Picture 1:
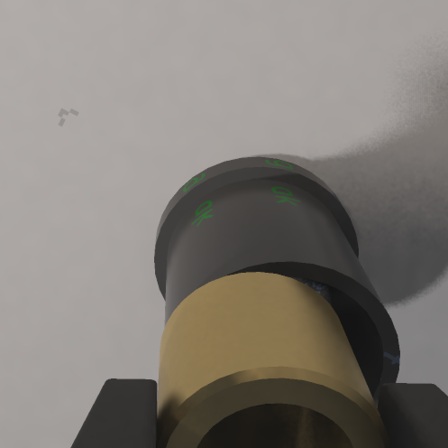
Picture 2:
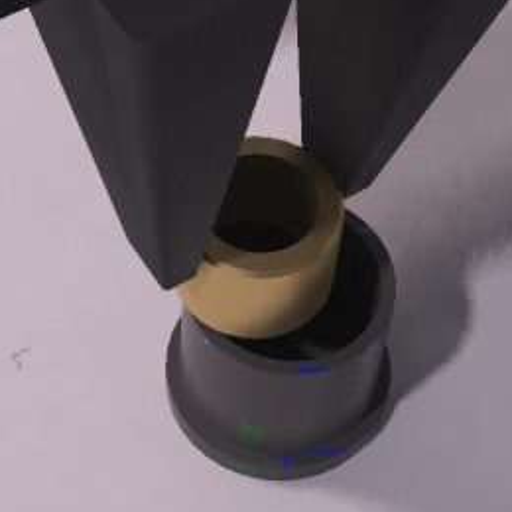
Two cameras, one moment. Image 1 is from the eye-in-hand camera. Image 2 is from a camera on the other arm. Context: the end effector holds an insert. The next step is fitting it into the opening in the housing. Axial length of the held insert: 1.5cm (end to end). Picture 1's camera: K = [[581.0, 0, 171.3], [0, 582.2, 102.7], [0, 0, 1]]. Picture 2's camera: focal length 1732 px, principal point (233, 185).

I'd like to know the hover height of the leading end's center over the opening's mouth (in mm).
2.0

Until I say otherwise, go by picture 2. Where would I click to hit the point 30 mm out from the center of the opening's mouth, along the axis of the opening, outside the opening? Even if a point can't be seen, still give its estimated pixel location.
(307, 147)

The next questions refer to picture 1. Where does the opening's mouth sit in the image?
(281, 366)

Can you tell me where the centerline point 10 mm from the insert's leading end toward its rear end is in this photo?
(265, 424)

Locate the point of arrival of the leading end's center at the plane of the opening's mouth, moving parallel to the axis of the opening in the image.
(250, 342)

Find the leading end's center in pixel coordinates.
(252, 354)

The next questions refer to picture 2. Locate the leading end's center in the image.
(252, 267)

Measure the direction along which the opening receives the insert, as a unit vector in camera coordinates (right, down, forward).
[-0.04, 0.57, 0.82]

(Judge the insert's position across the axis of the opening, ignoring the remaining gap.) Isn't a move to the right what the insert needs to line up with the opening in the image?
Yes

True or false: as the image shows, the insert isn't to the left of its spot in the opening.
False

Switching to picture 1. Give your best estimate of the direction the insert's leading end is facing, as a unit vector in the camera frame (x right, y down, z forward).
[0.01, -0.28, 0.96]

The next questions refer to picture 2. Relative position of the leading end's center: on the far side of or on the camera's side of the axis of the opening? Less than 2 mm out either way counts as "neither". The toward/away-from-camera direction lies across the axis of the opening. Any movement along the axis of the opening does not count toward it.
neither

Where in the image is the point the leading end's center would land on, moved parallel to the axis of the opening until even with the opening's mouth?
(251, 275)

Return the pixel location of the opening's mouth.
(289, 280)

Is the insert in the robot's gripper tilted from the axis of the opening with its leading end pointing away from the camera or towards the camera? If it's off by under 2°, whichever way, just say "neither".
neither

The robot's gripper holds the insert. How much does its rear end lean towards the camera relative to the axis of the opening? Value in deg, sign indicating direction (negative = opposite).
0.0

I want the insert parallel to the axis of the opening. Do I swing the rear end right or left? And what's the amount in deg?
0.2° left

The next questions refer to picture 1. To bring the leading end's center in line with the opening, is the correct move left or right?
Right

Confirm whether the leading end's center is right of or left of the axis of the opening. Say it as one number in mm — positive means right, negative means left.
-3.0
